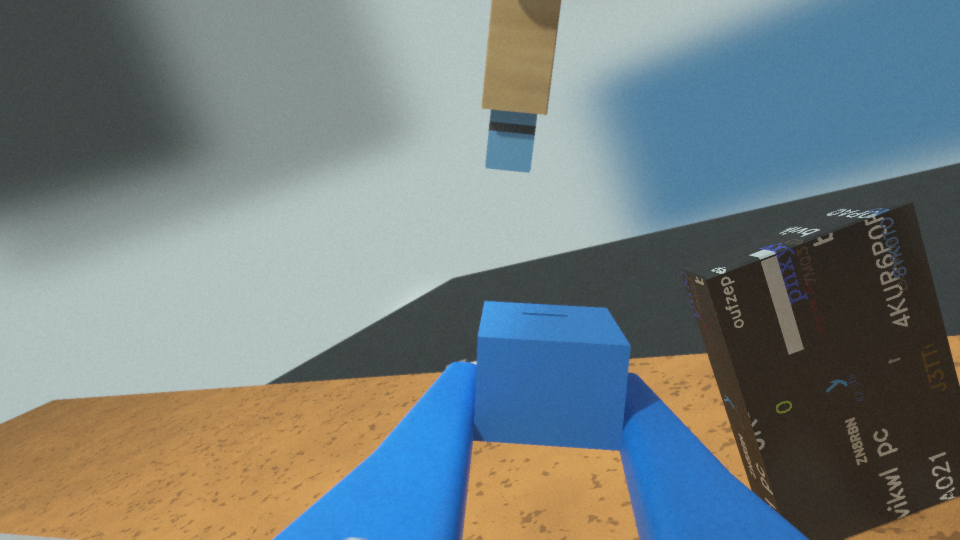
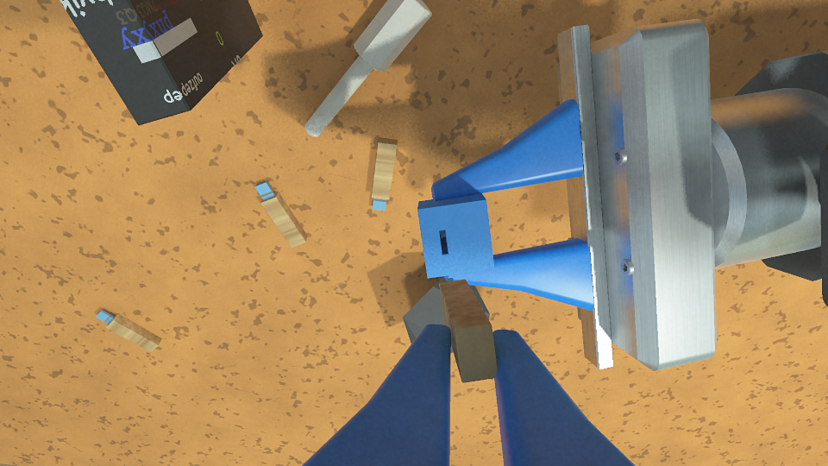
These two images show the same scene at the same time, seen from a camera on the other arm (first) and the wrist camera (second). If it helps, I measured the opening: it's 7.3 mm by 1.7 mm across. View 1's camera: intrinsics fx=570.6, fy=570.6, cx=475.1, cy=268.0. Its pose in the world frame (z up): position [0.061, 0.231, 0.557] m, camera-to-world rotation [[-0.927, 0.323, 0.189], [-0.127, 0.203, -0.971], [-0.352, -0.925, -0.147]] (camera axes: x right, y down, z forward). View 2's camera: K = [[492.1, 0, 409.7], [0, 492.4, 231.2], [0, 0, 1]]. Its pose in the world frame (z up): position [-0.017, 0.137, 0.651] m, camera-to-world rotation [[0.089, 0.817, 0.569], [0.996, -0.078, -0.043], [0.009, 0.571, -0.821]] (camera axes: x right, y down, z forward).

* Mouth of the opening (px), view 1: (545, 313)
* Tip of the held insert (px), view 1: (507, 170)
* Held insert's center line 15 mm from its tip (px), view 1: (518, 69)
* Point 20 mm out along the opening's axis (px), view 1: (554, 191)
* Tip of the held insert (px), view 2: (451, 291)
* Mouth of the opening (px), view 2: (443, 242)
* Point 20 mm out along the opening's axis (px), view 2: (445, 260)
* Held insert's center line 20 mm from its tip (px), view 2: (461, 315)
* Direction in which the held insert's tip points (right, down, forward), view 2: [-0.02, -0.14, 0.99]
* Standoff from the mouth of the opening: 23.0 mm
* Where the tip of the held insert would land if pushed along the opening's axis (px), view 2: (448, 266)
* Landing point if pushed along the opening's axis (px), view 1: (500, 312)
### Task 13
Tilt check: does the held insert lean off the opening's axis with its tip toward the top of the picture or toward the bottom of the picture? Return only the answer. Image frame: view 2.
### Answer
Down
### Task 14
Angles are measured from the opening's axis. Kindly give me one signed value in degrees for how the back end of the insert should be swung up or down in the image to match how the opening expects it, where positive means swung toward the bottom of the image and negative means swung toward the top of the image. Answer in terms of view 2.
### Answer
+4°
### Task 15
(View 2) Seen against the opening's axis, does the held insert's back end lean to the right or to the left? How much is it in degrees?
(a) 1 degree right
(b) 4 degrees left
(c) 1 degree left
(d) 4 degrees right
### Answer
d
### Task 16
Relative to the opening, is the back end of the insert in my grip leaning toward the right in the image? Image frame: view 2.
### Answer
Yes
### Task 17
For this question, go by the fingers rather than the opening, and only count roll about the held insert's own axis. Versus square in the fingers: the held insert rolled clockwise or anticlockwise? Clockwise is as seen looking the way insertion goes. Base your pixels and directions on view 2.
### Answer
Anticlockwise
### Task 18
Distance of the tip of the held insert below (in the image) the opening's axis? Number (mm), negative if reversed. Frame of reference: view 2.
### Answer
7.3
